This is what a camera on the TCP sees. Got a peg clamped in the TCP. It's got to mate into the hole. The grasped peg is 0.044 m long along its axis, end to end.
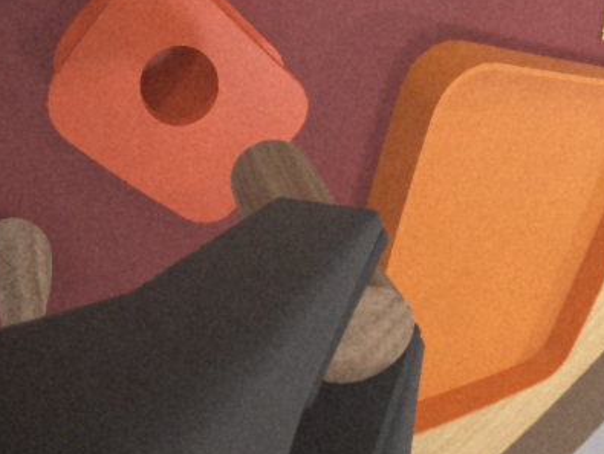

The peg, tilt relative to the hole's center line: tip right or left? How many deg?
3 degrees right
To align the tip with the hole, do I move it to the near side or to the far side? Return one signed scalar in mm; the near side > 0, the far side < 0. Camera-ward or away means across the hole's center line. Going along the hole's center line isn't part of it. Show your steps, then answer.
Tip at (272, 180), hole at (179, 87)
Gap along the axis ≈ 38.4 mm
Pushed straight in, it lands at (228, 92)
Its miss has a component of 23.5 px to the far side
Scale that way ≈ 3.77 px/mm
Offset = 23.5 / 3.77 = 6.2 mm
Final answer: 6.2
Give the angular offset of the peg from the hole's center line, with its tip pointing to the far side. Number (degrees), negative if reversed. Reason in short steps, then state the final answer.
If it were straight, the peg would be seen about 38° from end-on
It's seen about 31° from end-on
Its rear end leans 38 - 31 = 7° to the near side, so its tip points to the far side
Final answer: 7
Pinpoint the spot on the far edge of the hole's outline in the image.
(193, 122)
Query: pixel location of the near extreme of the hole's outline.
(165, 48)
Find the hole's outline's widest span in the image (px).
81
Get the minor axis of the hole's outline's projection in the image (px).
78
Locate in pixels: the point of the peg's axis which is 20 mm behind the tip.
(300, 238)
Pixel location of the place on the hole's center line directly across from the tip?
(209, 179)
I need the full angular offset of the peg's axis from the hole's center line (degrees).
8
